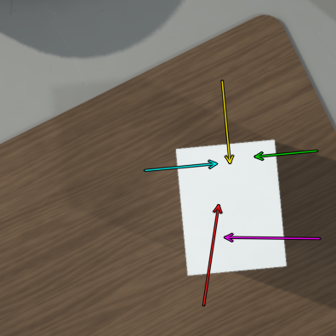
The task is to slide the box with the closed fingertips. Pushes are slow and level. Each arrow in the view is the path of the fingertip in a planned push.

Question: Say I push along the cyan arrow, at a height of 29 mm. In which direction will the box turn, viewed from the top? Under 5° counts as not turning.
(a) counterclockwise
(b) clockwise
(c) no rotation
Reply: b
